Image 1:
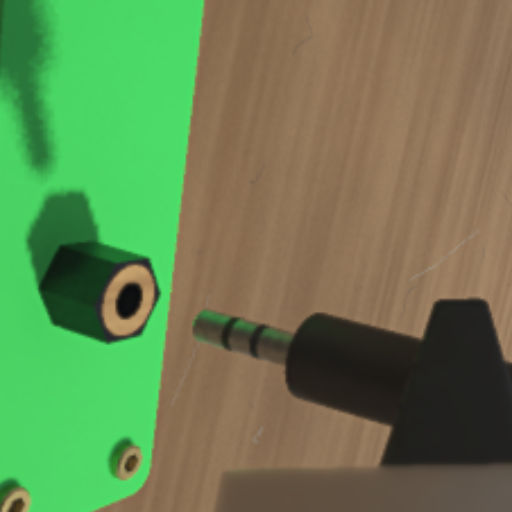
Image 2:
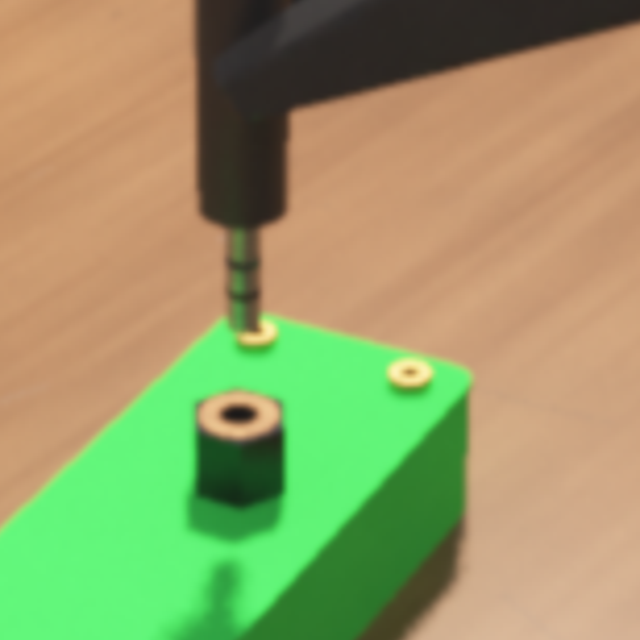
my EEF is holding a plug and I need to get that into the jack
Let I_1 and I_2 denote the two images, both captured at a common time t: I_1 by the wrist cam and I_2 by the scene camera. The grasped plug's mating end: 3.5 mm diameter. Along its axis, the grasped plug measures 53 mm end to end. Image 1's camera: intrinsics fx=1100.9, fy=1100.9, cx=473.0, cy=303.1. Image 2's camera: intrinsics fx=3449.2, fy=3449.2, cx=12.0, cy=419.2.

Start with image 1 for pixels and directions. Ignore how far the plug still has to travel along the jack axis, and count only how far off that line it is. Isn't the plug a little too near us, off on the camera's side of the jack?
Yes
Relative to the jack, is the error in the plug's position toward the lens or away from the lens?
Toward the lens
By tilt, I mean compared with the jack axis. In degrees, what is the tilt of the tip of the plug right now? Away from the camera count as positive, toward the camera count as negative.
+2.2°
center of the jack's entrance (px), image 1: [128, 300]
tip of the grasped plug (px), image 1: [199, 324]
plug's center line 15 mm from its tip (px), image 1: [319, 358]
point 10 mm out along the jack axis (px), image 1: [203, 324]
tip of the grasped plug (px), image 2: [243, 328]
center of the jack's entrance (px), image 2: [238, 414]
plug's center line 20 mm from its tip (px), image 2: [242, 151]
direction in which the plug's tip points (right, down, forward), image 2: [0.04, 0.82, 0.57]
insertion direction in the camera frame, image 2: [0.04, 0.84, 0.53]
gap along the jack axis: 10.2 mm
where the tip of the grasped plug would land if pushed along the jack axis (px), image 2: [244, 417]
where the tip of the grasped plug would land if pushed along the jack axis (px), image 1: [124, 299]
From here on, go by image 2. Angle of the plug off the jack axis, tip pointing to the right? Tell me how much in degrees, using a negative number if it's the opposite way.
-0.1
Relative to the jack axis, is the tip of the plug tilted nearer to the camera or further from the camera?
further
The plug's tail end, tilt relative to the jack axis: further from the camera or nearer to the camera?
nearer
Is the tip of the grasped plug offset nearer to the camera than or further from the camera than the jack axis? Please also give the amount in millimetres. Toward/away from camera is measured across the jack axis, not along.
0.5 mm nearer
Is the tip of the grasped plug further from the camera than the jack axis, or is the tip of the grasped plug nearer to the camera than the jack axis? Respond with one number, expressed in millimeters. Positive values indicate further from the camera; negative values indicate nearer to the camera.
-0.5
